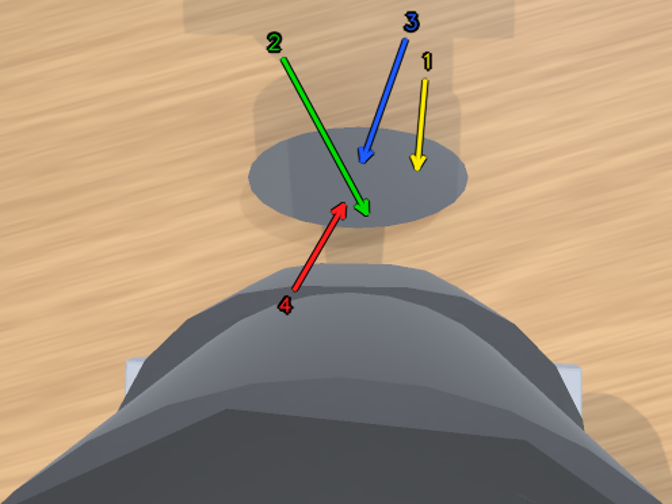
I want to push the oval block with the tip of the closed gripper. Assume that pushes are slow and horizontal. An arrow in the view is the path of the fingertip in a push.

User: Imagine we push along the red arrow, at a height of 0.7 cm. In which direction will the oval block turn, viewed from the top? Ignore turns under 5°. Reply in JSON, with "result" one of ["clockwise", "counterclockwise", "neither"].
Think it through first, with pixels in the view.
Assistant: The push goes from (294, 289) to (343, 205).
In the view, it goes mostly up.
The center of mass is at (358, 179).
The push's line passes through the center of mass.
Pushing up, through the center of mass, slides it with almost no turn.
Answer: {"result": "neither"}
